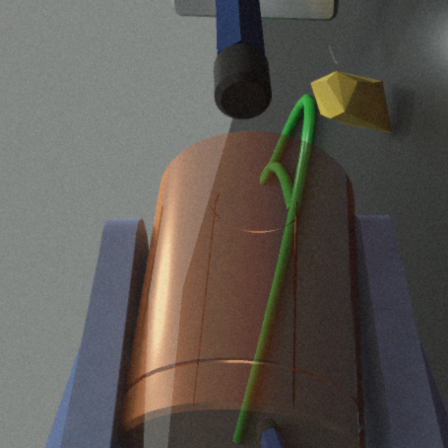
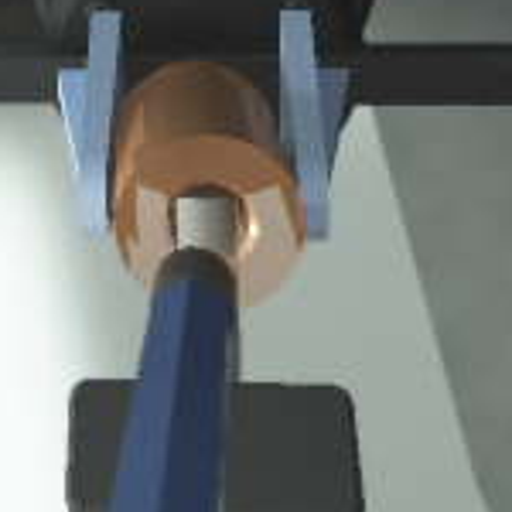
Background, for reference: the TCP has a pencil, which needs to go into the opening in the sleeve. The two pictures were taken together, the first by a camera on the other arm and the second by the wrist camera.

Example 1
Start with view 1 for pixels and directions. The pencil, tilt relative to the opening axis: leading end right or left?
right
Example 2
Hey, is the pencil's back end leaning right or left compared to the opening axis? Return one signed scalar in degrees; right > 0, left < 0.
-5
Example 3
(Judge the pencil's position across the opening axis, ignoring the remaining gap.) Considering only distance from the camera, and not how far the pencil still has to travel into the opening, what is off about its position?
It is too far from the camera
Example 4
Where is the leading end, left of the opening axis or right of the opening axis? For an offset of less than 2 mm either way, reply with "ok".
left
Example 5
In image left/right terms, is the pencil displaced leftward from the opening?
Yes
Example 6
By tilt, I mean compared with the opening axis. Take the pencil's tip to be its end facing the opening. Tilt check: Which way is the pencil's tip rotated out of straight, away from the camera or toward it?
The tip is rotated 6° toward the camera.
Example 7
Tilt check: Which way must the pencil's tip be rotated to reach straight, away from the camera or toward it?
The tip must be rotated 6° away from the camera.
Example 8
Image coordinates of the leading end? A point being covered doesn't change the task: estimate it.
(243, 100)
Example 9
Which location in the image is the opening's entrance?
(256, 201)
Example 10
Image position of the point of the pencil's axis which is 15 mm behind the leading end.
(240, 48)
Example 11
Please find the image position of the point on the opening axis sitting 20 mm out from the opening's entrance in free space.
(263, 99)
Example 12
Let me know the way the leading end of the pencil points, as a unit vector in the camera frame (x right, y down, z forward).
[0.05, 0.73, -0.68]
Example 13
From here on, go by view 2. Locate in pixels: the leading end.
(195, 282)
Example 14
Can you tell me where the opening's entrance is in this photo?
(209, 226)
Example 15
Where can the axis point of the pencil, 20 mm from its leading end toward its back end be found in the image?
(186, 359)
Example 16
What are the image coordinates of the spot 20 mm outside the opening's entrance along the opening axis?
(221, 298)
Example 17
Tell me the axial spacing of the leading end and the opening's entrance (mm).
24.5
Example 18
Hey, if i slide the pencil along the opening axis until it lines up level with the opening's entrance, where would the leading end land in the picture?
(184, 196)
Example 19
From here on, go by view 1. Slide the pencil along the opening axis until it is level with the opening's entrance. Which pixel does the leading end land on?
(232, 220)
